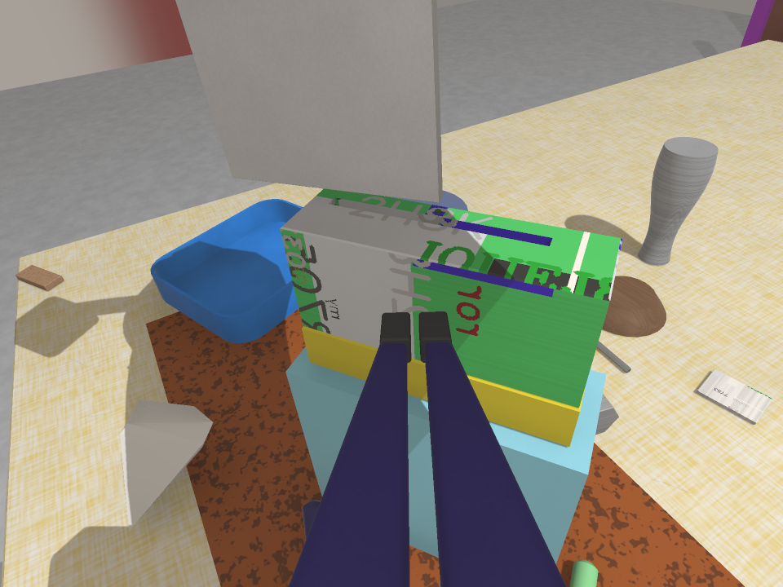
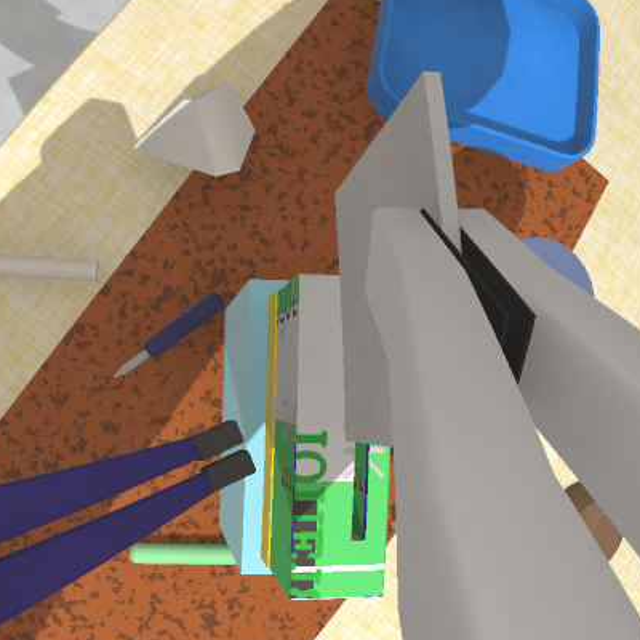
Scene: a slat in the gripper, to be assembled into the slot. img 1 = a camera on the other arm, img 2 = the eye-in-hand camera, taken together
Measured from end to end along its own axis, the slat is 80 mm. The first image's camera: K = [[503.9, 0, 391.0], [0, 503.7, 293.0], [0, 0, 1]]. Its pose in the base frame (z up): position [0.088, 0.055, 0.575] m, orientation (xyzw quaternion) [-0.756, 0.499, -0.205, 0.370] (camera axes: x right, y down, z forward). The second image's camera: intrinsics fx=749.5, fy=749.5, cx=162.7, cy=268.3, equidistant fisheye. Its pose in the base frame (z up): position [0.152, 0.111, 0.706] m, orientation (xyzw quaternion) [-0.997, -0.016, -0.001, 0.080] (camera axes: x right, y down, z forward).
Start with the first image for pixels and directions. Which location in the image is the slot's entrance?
[432, 219]
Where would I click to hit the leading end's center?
[330, 186]
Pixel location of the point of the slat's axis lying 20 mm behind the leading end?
[317, 121]
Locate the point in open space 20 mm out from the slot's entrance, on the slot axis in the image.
[431, 157]
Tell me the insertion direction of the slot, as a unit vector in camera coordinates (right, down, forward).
[0.06, 0.76, 0.64]
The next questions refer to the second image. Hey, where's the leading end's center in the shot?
[347, 314]
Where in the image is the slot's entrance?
[362, 420]
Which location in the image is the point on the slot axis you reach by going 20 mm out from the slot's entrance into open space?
[382, 423]
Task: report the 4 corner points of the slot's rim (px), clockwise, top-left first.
[356, 299], [371, 299], [365, 540], [351, 540]
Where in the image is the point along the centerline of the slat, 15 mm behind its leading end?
[361, 306]
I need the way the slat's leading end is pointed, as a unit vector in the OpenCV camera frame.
[0.00, 0.19, 0.98]
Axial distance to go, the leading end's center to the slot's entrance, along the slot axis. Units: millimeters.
9.8 mm
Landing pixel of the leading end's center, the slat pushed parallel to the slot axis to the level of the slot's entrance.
[339, 317]
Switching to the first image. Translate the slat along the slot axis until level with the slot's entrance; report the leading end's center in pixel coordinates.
[334, 215]
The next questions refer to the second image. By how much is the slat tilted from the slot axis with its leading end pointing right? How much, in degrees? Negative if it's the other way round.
1
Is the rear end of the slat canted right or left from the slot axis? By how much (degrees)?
1° left
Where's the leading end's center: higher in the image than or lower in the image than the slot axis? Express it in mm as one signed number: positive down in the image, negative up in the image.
-30.0
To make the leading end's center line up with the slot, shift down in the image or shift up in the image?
Down
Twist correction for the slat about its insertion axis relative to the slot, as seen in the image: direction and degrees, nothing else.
clockwise 2°
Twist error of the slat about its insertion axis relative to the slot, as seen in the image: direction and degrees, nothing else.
counterclockwise 2°
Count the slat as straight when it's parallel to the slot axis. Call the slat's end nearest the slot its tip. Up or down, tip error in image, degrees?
Down 2°
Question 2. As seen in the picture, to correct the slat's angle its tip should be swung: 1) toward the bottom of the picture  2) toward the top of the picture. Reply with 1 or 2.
2
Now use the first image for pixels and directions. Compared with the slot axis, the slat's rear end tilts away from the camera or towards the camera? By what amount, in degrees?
0°
